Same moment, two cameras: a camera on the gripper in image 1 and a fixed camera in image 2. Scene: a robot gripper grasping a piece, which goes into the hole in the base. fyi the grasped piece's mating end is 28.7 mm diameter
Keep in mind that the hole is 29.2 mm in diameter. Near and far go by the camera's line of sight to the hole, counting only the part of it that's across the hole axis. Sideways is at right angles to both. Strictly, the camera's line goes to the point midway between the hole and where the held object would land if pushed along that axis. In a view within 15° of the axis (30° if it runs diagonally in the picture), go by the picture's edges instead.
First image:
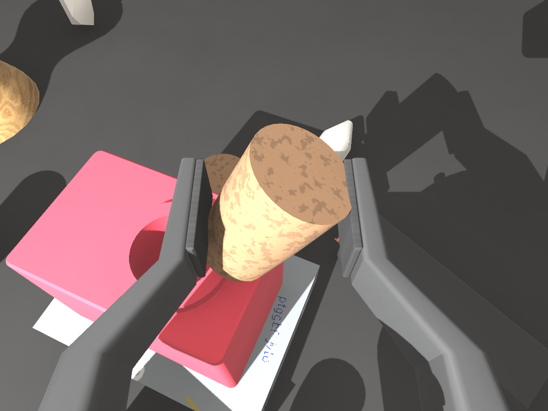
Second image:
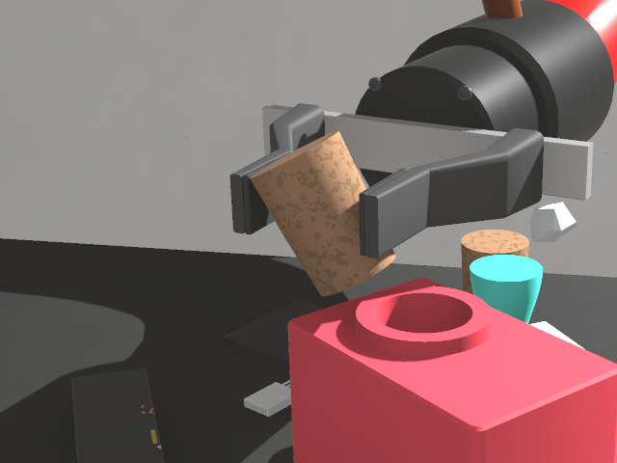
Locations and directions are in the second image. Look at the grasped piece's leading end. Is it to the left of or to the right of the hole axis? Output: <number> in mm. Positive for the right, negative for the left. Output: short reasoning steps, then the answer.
Leading end at (358, 275), hole at (423, 312)
Gap along the axis ≈ 7.3 mm
Pushed straight in, it lands at (358, 297)
Its miss has a component of 64.7 px to the left
Scale that way ≈ 3.32 px/mm
Offset = 64.7 / 3.32 = 19.5 mm
Answer: -19.5
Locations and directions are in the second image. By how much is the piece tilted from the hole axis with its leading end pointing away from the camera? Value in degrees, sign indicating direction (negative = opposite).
-11
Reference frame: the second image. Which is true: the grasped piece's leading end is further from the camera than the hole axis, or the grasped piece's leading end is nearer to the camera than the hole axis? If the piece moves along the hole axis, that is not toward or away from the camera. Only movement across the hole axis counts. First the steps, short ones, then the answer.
The second image: leading end at (358, 275), hole at (423, 312)
The first image: leading end at (236, 244), hole at (172, 251)
Let g be the gap along the axis, d the offset away from the second image's camera, and s the offset to the right in the second image
s ≈ -19.5 mm
In the second image it looks 11.1 mm out along the axis: 0.91 g + 0.41 d + 0.01 s = 11.1
In the first image it looks -7.6 mm out along the axis: 0.47 g - 0.88 d + 0.05 s = -7.6
Solving: g = 7.3 mm, d = 11.4 mm
Answer: Further
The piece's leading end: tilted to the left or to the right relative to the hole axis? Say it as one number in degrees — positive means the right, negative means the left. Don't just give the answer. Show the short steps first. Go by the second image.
Leading end at (358, 275)
30 mm back along its center line: (312, 188)
If it were straight, that would be at (356, 181)
The difference has a component of 44.8 px to the left
At about 3.34 px/mm, that's 44.8 / 3.34 = 13.4 mm
Its top leans asin(13.4 / 30) = 27° that way, so its leading end points to the right
Answer: 27
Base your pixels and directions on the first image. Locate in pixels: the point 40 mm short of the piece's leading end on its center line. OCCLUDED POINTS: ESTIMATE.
(300, 175)
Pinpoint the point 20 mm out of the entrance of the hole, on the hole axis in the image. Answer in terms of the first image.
(157, 223)
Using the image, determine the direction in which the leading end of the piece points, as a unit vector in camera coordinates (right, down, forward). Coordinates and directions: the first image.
[-0.47, 0.51, 0.72]
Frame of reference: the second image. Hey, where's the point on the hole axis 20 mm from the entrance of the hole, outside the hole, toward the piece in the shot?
(423, 249)
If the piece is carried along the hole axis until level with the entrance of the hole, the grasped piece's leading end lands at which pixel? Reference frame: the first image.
(238, 253)
